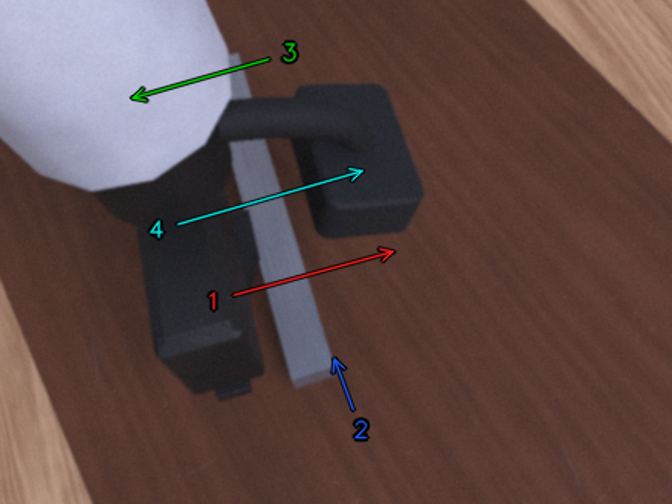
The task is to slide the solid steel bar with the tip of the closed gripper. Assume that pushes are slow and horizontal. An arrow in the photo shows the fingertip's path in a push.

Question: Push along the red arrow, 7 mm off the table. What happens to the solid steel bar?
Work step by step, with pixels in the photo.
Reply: The push goes from (233, 295) to (392, 251).
In the photo, it goes mostly right.
The center of mass is at (263, 202).
The push's line passes below the center of mass.
Pushing right, below the center of mass, turns it counterclockwise.
Answer: It slides, and turns counterclockwise by about 35° (seen from above).
